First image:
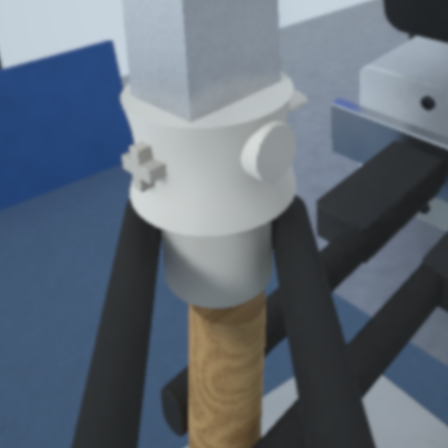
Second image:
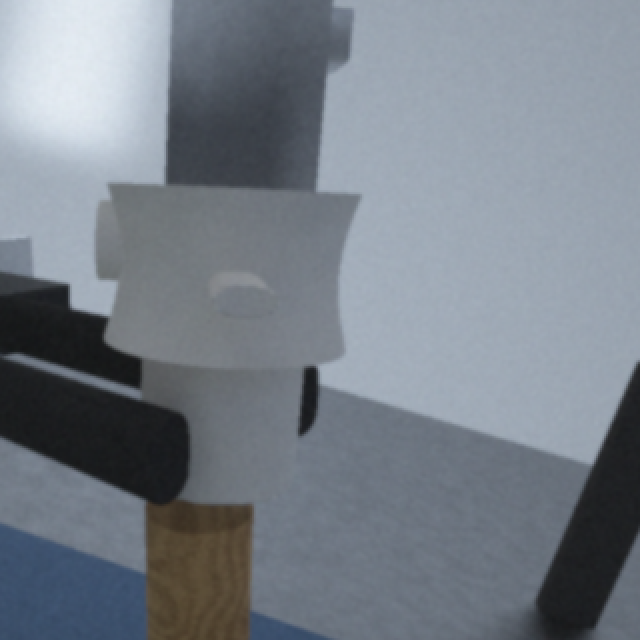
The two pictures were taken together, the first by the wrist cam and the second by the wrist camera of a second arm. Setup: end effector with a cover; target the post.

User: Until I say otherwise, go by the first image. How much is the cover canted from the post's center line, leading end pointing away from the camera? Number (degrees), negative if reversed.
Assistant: 0.3

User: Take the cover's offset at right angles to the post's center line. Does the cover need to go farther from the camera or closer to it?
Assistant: Closer to the camera, by 1 mm.

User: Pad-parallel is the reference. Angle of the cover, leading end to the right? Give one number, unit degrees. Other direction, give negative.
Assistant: 3.9

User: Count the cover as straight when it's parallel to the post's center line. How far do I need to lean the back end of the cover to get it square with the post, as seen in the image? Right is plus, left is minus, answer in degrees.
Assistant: 3.9°

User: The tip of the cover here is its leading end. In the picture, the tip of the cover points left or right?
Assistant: right

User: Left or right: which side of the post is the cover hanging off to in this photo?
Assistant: left

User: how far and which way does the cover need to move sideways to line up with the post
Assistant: 2 mm right
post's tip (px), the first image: x=227, y=295
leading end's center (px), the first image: x=218, y=268
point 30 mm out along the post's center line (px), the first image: x=229, y=146
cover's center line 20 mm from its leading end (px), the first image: x=212, y=170
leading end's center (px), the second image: x=215, y=474
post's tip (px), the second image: x=199, y=506
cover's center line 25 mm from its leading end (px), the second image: x=227, y=280
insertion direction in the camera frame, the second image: [0.00, 0.95, 0.30]
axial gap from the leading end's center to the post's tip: 5 mm
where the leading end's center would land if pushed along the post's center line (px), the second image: x=215, y=505
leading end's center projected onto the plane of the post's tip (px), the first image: x=218, y=289
